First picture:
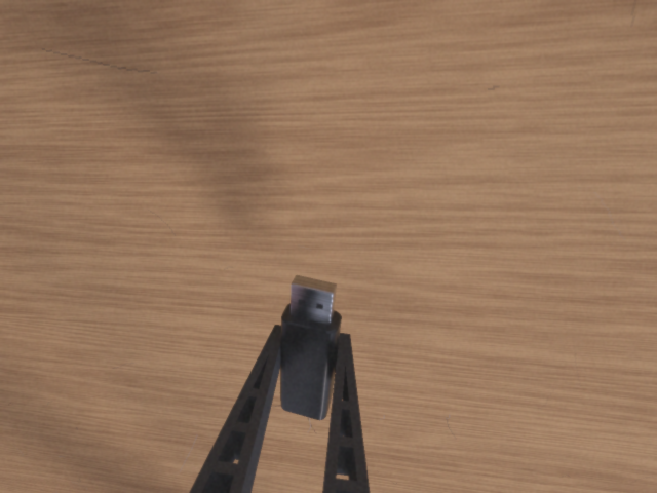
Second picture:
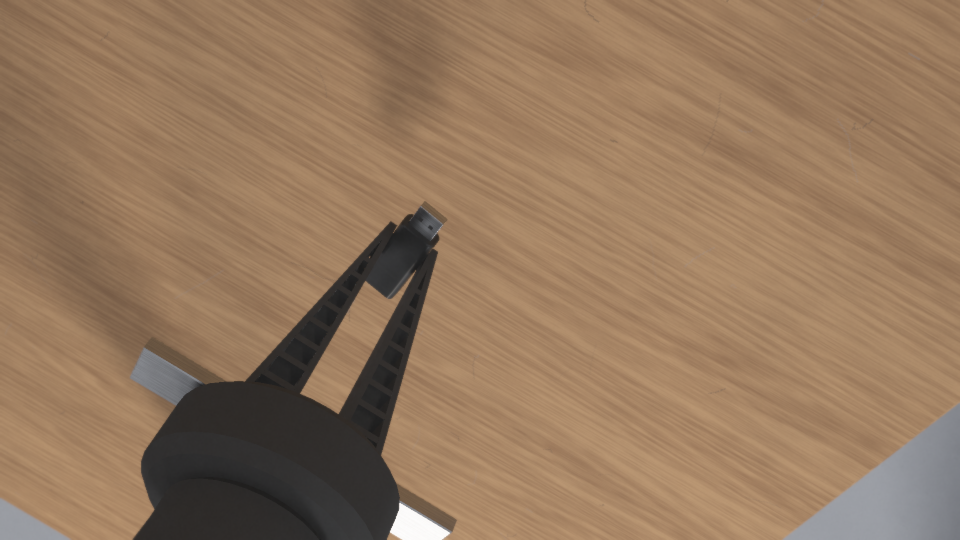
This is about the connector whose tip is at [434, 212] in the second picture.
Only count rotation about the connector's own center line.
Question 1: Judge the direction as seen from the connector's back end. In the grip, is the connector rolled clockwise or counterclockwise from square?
counterclockwise
